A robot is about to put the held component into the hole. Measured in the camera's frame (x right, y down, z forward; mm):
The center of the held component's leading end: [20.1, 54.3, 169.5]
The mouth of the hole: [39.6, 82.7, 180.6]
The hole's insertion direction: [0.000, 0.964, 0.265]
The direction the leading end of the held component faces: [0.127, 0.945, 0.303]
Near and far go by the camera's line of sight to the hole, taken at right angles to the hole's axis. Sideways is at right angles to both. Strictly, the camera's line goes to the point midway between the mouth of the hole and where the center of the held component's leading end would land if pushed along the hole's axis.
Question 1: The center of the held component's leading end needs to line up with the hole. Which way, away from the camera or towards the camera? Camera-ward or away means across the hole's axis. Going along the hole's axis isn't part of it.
away
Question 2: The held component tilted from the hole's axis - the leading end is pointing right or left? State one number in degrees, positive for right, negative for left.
6.7
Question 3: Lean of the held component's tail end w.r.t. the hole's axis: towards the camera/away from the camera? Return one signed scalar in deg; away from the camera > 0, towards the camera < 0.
-3.8
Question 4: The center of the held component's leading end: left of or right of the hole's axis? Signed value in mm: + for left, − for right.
19
